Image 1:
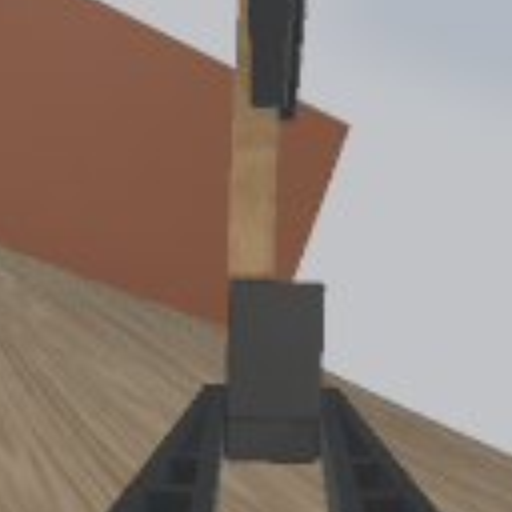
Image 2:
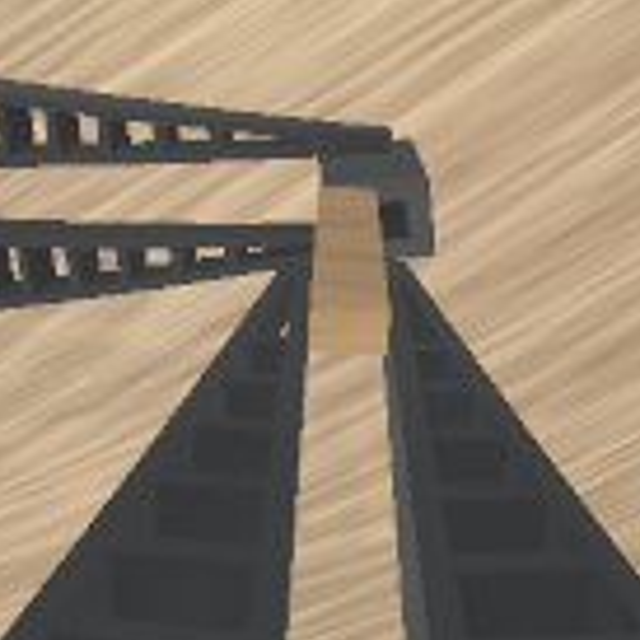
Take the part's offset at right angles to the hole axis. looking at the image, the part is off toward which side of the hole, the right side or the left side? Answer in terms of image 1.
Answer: the left side

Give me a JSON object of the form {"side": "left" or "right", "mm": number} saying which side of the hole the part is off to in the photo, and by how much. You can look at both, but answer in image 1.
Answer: {"side": "left", "mm": 3.6}

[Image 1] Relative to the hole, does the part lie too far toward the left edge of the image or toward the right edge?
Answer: It lies too far toward the left edge.

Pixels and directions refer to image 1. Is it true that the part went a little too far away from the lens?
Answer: No

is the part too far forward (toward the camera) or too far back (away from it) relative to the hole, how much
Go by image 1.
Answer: too far forward, 4.4 mm

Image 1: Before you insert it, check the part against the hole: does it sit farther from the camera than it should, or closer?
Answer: Closer
